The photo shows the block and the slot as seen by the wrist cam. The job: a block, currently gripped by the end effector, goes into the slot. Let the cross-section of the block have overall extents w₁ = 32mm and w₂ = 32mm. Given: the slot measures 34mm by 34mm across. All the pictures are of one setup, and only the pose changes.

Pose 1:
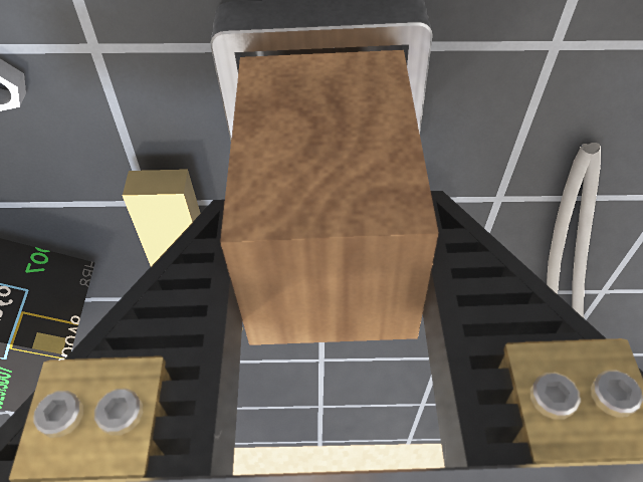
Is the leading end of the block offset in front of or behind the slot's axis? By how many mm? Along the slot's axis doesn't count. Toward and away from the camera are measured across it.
0 mm
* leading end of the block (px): [324, 117]
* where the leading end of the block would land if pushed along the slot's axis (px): [324, 116]
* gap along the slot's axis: 0 mm

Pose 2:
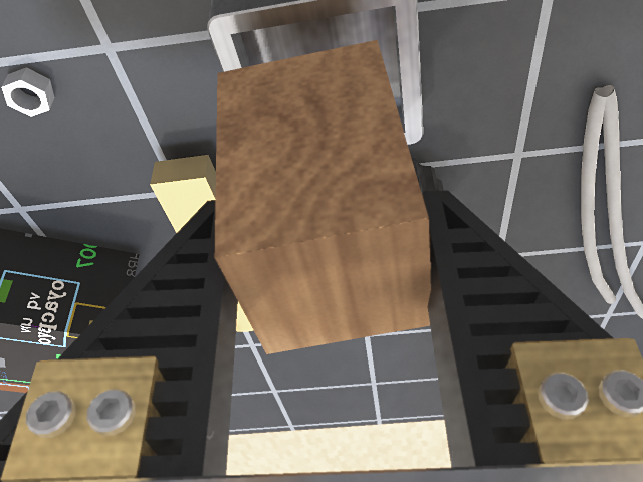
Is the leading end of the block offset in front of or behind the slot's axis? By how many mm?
1 mm behind
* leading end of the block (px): [311, 118]
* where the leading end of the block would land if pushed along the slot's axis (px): [310, 92]
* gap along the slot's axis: 9 mm

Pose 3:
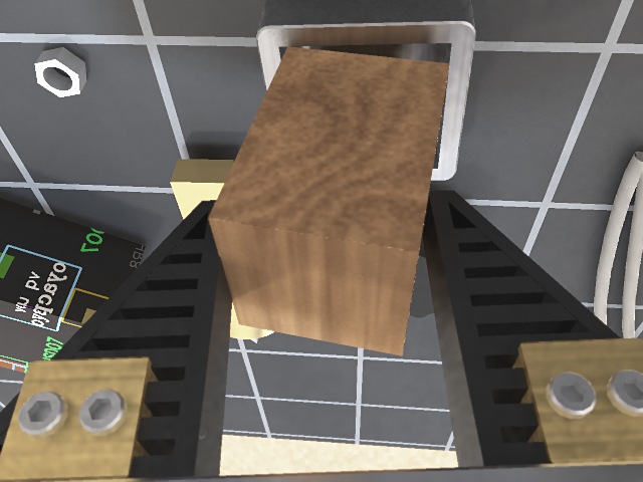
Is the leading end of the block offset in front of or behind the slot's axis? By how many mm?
0 mm
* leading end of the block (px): [364, 119]
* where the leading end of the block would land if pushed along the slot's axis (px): [365, 111]
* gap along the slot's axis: 3 mm

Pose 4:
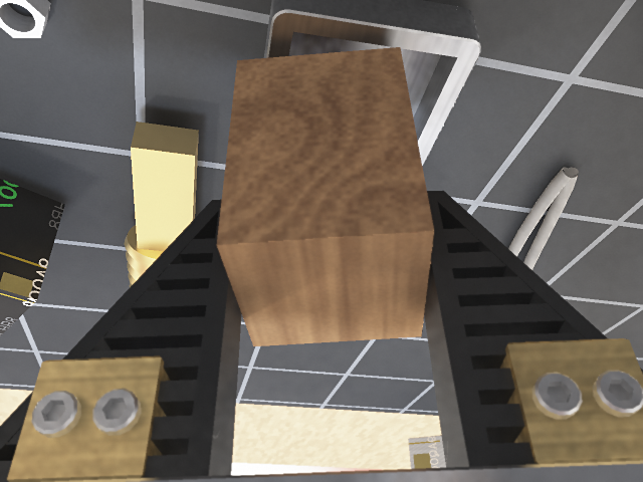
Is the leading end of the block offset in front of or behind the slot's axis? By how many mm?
2 mm in front
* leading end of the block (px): [324, 117]
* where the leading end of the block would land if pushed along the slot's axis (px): [324, 103]
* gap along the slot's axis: 4 mm

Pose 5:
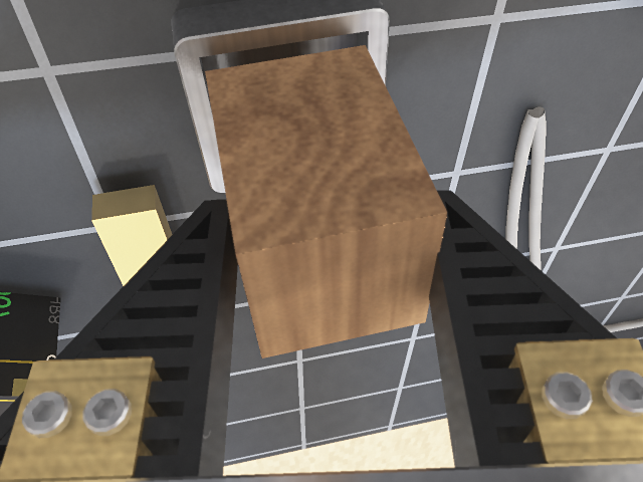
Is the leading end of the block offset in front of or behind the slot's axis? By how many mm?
0 mm
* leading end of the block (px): [292, 121]
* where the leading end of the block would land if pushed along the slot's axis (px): [290, 113]
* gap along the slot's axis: 3 mm

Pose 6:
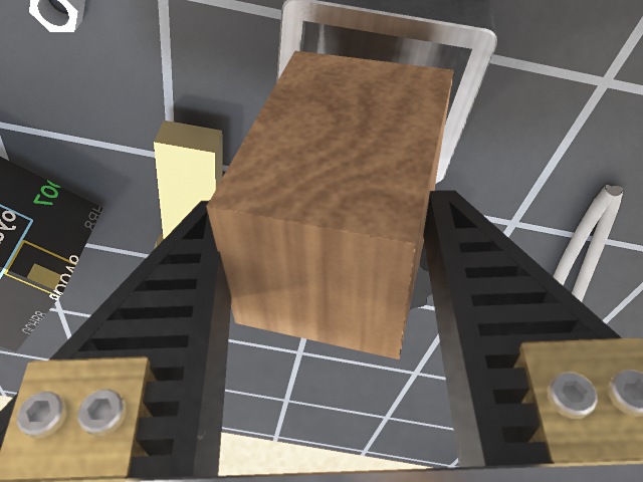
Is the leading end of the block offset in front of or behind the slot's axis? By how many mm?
2 mm behind
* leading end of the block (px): [369, 125]
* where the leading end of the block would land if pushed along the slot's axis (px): [370, 112]
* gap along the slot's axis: 5 mm

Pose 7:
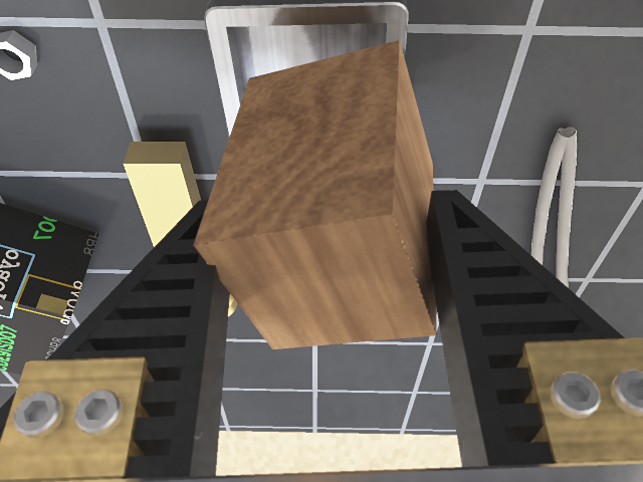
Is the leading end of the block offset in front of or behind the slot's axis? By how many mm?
1 mm in front
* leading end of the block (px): [345, 122]
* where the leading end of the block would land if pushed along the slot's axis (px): [344, 88]
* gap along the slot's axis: 12 mm

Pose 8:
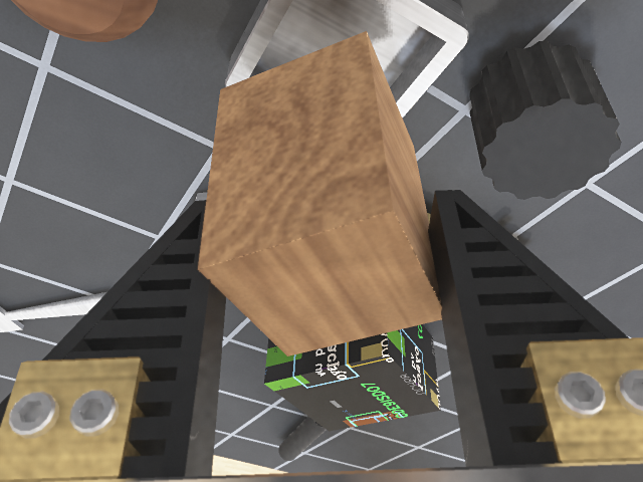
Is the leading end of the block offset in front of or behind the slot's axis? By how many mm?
3 mm behind
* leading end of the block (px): [322, 119]
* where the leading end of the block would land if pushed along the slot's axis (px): [324, 75]
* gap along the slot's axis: 16 mm
